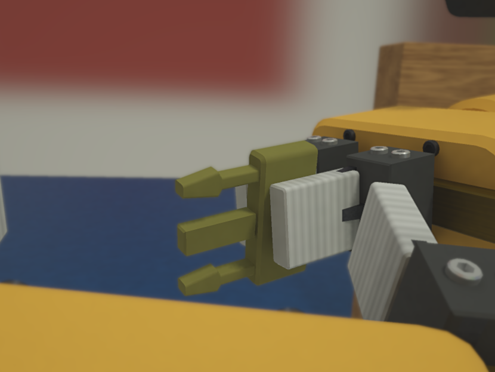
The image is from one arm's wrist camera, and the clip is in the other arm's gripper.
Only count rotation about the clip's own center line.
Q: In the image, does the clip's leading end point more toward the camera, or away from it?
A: Toward
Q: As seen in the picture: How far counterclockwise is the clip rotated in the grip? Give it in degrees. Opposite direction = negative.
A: -11.0
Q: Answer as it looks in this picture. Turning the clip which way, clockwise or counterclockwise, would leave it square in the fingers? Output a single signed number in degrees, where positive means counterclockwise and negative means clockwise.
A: +11.0
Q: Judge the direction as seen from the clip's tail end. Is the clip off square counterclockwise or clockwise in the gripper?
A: Counterclockwise
